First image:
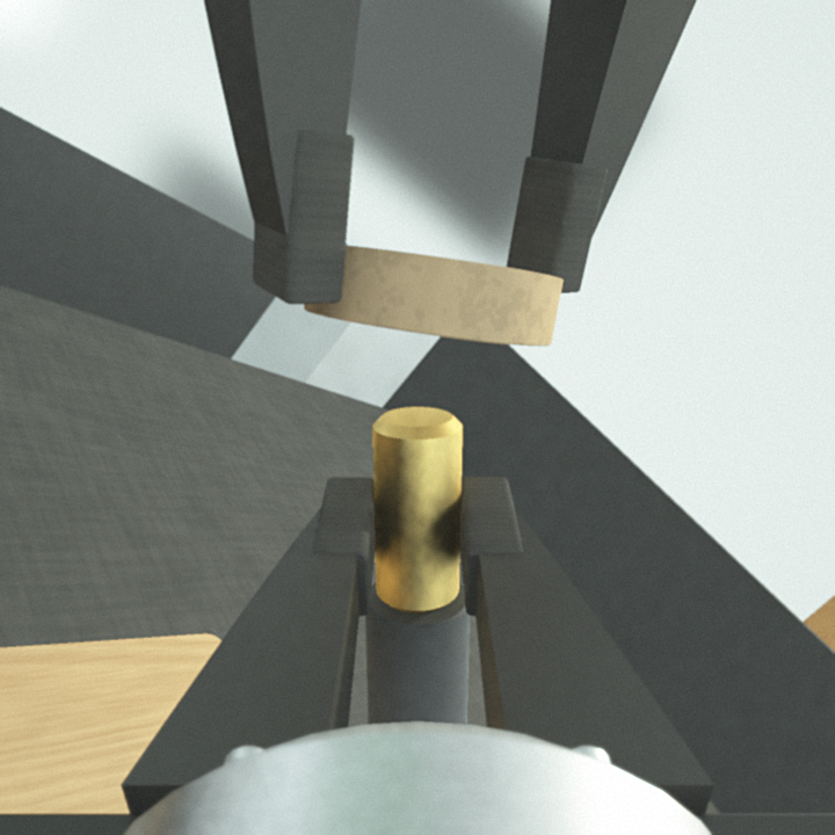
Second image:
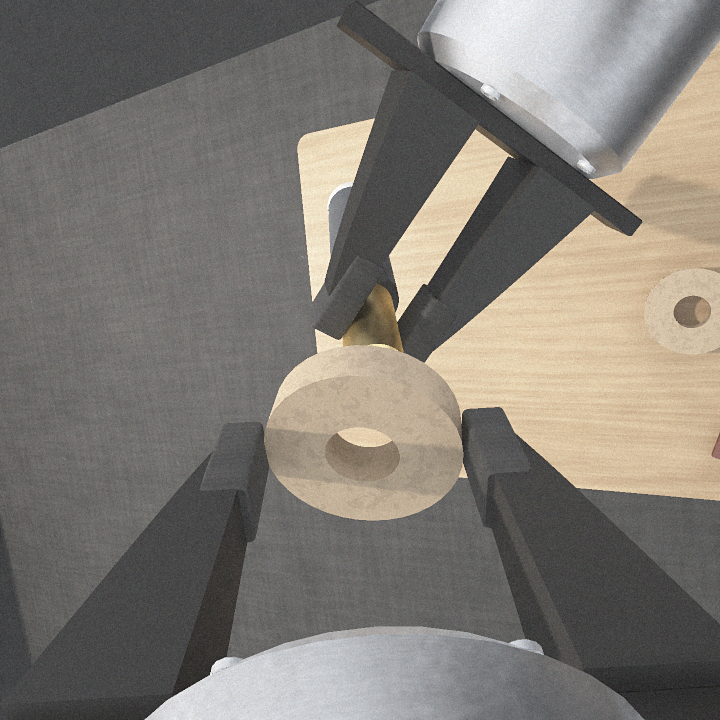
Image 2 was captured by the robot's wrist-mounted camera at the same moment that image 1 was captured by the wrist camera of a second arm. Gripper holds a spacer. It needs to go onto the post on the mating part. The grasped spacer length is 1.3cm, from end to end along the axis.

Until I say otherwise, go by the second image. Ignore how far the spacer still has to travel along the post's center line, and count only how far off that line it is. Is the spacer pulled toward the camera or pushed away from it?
pushed

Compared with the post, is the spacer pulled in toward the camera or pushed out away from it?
Pushed out

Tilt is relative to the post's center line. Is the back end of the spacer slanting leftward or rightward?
It slants leftward.

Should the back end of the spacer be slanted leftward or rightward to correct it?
It should be slanted rightward.

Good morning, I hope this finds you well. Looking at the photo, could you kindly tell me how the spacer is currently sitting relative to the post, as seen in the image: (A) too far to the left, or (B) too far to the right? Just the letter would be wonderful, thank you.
A
